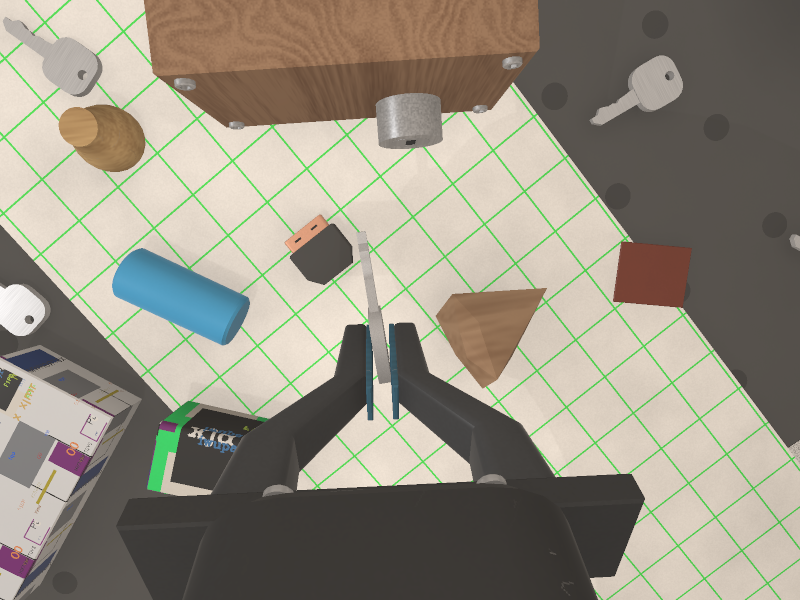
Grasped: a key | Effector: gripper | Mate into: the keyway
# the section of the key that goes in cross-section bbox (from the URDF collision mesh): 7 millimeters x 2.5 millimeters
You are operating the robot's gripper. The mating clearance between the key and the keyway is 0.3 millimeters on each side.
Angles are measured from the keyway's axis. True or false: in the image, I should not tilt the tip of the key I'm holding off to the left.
True
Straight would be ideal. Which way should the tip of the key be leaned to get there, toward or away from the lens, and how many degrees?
Away from the lens, 5.0°
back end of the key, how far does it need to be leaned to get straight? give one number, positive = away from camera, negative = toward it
-5.0°
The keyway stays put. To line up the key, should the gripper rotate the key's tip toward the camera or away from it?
Rotate the tip 5.0° away from the camera.
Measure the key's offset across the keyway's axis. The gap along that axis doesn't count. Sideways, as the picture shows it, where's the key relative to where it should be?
Too far left
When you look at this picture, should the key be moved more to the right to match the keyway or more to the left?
right
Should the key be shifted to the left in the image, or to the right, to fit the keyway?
It should be shifted to the right.
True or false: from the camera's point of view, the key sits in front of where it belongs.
True
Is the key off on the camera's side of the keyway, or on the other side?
the camera's side
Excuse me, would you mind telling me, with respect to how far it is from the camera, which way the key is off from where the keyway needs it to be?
Too near the camera
